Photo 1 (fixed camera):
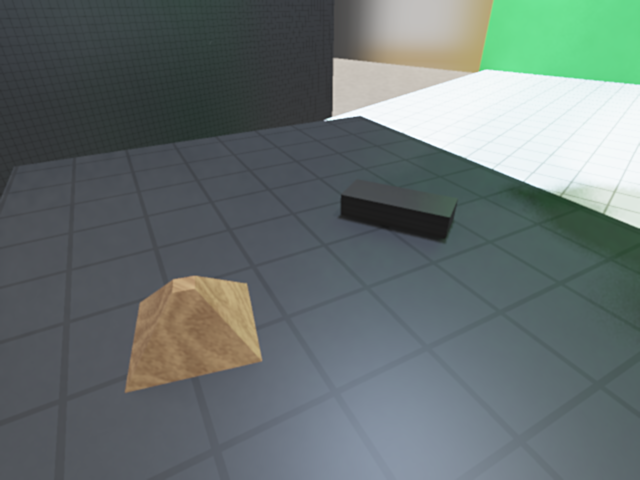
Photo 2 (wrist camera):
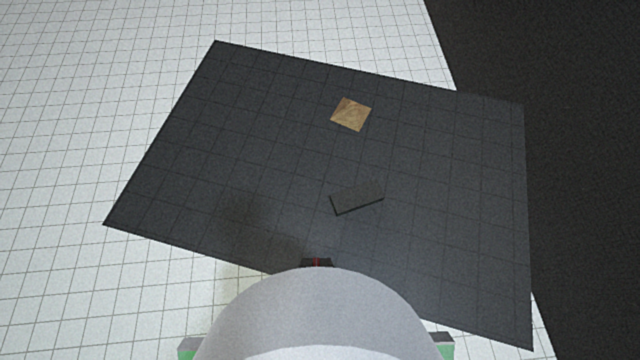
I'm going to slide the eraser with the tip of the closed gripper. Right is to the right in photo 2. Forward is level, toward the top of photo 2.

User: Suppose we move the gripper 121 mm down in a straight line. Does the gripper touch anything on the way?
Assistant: Yes
